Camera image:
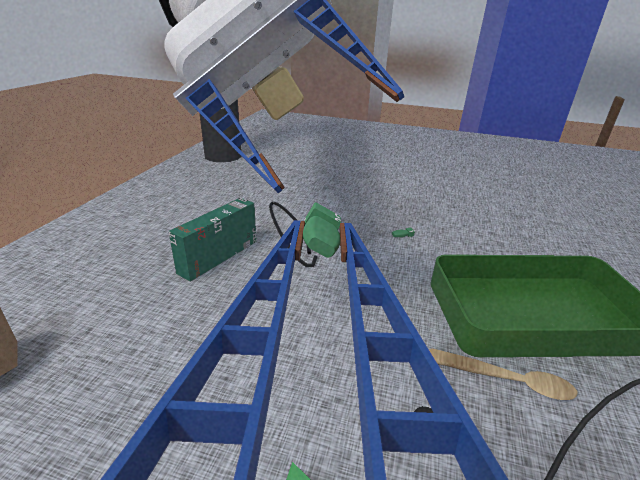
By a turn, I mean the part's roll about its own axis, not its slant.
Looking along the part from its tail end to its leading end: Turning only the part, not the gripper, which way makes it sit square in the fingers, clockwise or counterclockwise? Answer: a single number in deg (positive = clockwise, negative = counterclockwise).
-28.1

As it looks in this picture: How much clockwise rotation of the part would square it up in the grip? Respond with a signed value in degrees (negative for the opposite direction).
-28.1

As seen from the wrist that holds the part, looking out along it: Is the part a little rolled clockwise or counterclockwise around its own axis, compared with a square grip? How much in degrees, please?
Clockwise, 28.1 deg

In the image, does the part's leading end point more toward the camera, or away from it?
Away

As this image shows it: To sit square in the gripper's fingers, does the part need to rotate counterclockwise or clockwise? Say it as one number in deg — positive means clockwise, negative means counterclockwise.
-28.1
